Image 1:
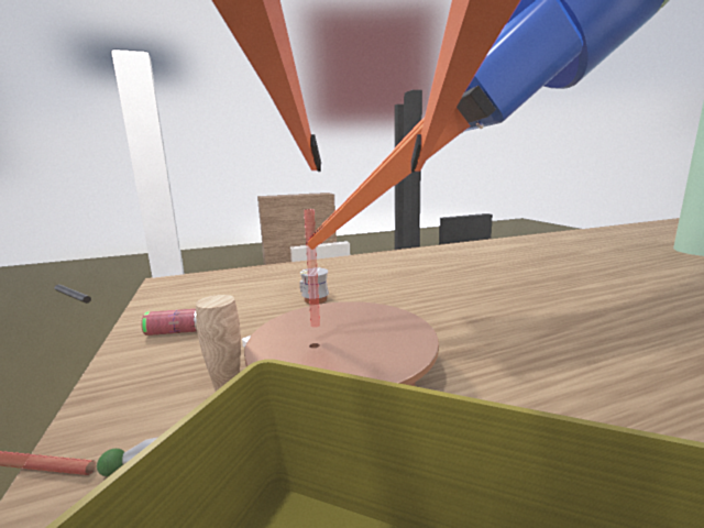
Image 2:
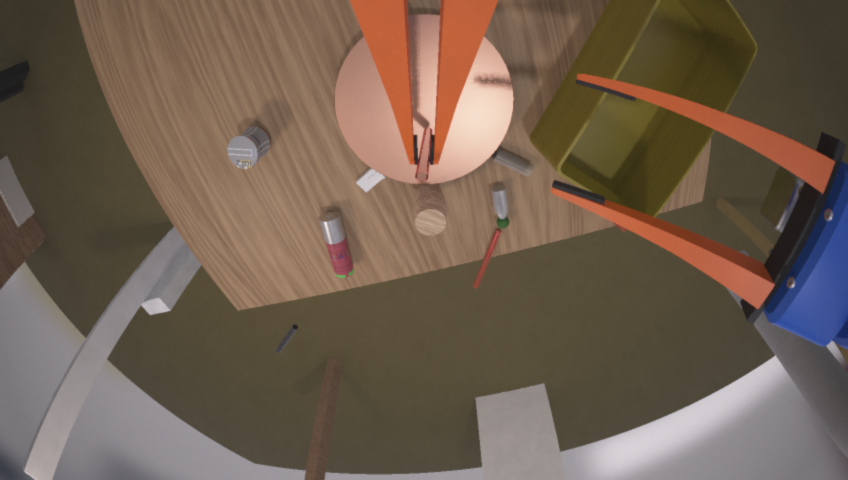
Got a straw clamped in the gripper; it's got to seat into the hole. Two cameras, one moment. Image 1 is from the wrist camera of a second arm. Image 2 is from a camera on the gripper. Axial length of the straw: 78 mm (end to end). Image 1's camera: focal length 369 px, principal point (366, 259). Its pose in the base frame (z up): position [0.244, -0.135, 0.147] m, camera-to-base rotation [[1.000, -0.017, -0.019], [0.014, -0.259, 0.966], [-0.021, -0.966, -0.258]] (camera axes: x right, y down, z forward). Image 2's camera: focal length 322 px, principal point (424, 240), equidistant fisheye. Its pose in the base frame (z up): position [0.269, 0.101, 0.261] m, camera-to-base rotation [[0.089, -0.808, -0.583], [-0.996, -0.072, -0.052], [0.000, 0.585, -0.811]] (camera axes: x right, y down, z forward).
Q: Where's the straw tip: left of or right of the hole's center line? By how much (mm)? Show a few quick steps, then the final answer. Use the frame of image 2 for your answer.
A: Tip at (428, 131), hole at (439, 128)
Gap along the axis ≈ 10.5 mm
Pushed straight in, it lands at (427, 127)
Its miss has a component of 11.1 px left
Scale that way ≈ 1.37 px/mm
Offset = 11.1 / 1.37 = 8.1 mm
Answer: left, 8.1 mm

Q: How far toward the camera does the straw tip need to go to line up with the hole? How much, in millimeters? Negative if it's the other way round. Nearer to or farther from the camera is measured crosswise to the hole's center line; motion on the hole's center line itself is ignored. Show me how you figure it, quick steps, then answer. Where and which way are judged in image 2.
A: Image 2: tip at (428, 131), hole at (439, 128)
Image 1: tip at (315, 325), hole at (314, 345)
Let g be the gap along the axis, d the offset away from image 2's camera, and s the offset to the right in image 2
s ≈ -8.1 mm
In image 2 it looks 0.8 mm out along the axis: 0.28 g + 0.96 d + 0.06 s = 0.8
In image 1 it looks 13.1 mm out along the axis: 0.89 g - 0.01 d - 0.46 s = 13.1
Solving: g = 10.5 mm, d = -1.7 mm
Answer: -1.7

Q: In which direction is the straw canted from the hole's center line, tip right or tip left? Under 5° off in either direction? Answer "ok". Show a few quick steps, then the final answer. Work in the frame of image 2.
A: Tip at (428, 131)
50 mm back along its center line: (424, 156)
If it were straight, that would be at (429, 156)
The difference has a component of 4.5 px left
At about 1.78 px/mm, that's 4.5 / 1.78 = 2.5 mm
Its rear end leans asin(2.5 / 50) = 3° that way, so its tip points right
Answer: ok

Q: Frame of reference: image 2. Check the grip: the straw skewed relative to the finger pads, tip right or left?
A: right
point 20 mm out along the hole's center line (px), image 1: (312, 317)
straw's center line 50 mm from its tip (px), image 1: (311, 252)
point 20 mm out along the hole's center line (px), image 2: (440, 136)
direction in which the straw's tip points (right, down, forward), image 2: [0.05, -0.58, 0.81]
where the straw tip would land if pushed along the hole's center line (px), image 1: (316, 339)

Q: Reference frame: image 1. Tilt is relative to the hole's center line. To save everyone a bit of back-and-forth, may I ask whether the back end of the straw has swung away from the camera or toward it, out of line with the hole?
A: Away

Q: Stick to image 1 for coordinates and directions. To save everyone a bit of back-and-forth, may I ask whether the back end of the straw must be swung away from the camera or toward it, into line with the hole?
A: Toward

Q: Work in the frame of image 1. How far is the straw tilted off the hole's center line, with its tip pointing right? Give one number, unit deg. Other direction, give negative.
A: 0
